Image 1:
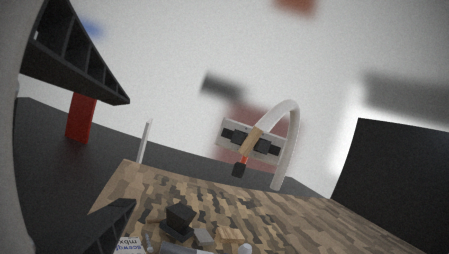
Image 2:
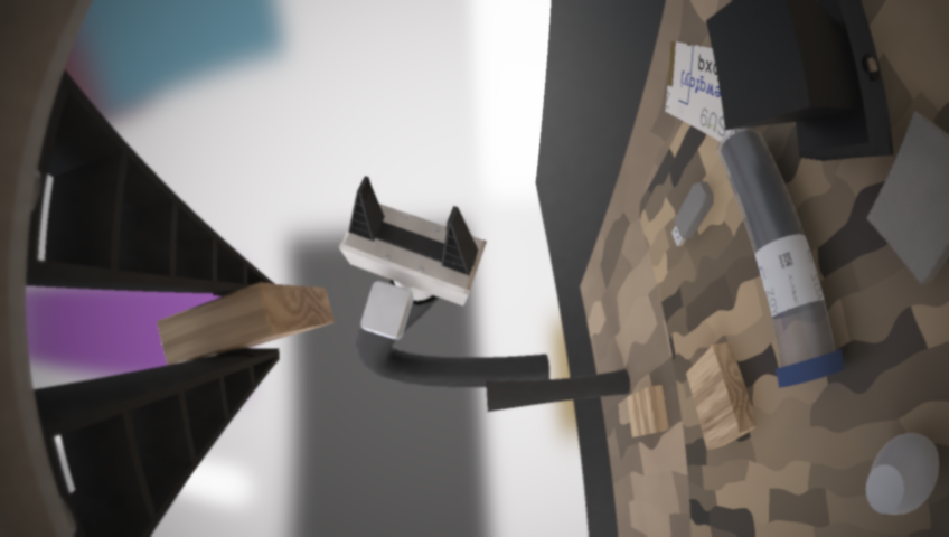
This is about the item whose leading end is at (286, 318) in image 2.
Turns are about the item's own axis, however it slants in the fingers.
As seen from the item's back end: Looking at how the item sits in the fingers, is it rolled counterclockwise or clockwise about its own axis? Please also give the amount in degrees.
14° counterclockwise
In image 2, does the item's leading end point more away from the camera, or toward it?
Away
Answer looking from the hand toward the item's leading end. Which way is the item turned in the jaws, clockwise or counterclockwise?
Counterclockwise
